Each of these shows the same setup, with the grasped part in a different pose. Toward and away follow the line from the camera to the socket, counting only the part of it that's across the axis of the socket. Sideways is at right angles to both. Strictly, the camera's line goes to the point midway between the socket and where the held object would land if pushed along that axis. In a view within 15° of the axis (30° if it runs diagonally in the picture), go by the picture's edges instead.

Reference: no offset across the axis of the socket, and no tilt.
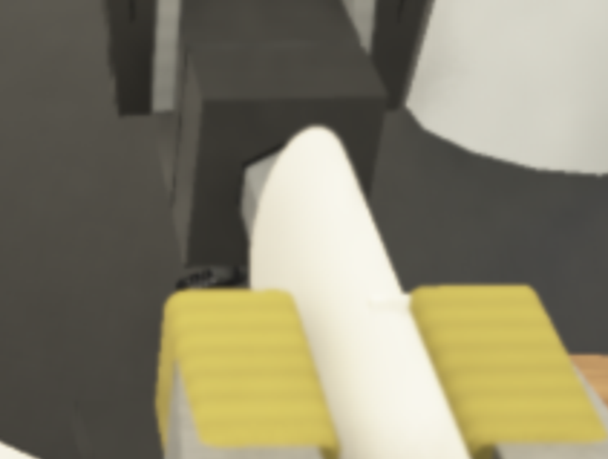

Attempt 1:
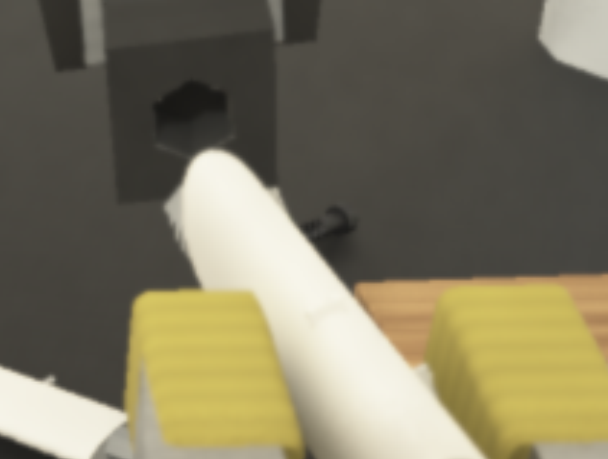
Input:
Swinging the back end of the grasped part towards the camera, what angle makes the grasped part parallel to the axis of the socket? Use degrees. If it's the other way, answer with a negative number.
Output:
-1
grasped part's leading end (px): (205, 205)

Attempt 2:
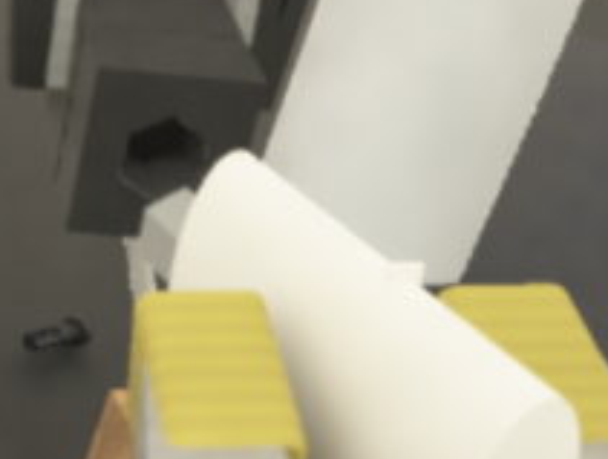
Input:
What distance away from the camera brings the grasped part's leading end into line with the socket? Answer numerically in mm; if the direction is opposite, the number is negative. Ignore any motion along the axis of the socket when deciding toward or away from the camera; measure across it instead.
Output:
-1
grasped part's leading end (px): (175, 228)

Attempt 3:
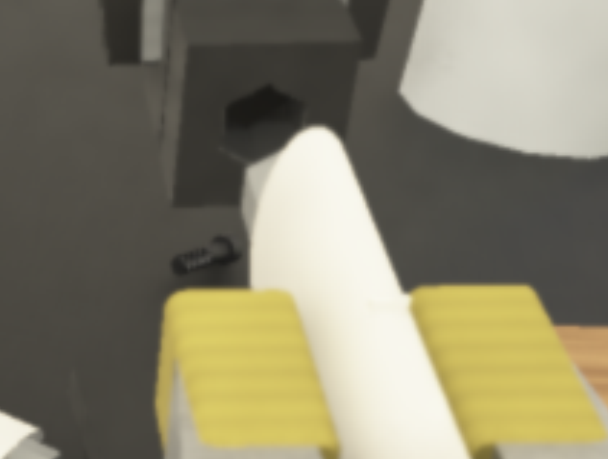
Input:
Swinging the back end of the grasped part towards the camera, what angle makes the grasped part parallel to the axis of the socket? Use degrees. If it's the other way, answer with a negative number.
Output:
0
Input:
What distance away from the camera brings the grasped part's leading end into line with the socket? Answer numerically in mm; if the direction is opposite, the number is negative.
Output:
0
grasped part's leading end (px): (282, 186)

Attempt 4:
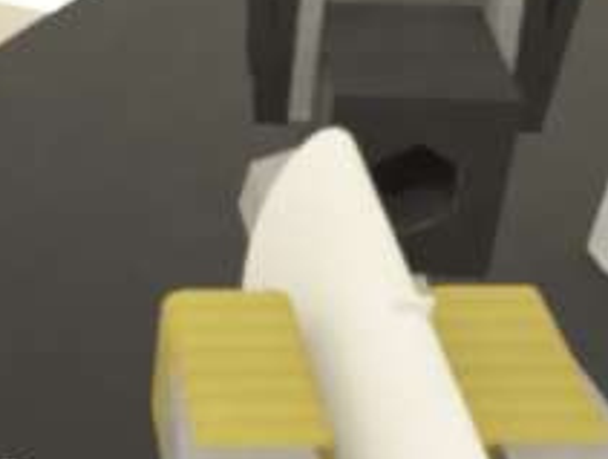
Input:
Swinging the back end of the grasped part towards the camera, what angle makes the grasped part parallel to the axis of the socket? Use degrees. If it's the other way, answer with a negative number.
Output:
+7
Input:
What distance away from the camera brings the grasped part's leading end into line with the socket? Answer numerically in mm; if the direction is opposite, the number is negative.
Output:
+4
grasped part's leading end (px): (282, 186)

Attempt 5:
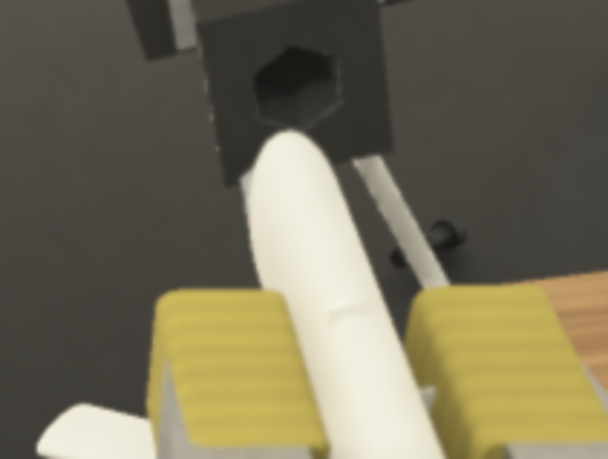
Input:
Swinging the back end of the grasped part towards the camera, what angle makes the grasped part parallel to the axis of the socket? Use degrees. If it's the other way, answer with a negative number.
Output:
+3
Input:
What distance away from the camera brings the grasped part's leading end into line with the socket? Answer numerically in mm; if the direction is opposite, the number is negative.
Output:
-3
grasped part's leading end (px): (282, 186)

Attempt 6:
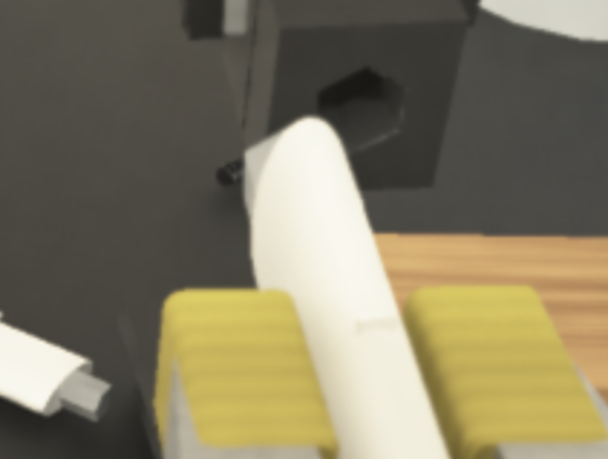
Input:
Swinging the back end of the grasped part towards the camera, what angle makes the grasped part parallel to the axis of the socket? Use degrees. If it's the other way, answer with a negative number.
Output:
0
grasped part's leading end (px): (283, 166)

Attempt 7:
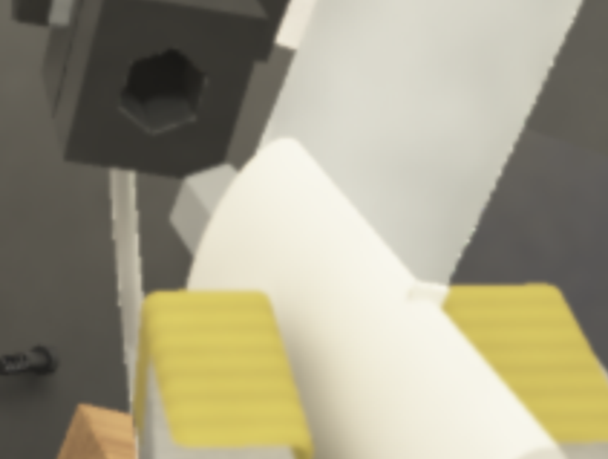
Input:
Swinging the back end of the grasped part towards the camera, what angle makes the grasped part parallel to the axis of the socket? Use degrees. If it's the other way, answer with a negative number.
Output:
+6
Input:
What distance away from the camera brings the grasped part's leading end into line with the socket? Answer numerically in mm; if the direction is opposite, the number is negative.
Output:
-5
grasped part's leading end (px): (211, 202)
